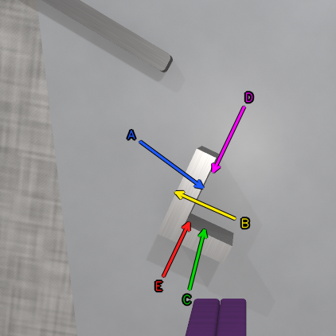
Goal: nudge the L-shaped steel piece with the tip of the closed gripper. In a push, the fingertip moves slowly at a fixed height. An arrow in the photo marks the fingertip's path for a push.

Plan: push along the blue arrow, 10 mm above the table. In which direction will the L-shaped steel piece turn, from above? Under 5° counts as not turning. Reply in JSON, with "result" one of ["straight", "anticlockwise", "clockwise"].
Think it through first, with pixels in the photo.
The push goes from (140, 141) to (202, 187).
In the photo, it goes mostly right.
The center of mass is at (195, 208).
The push's line passes above the center of mass.
Pushing right, above the center of mass, turns it clockwise.
Answer: {"result": "clockwise"}
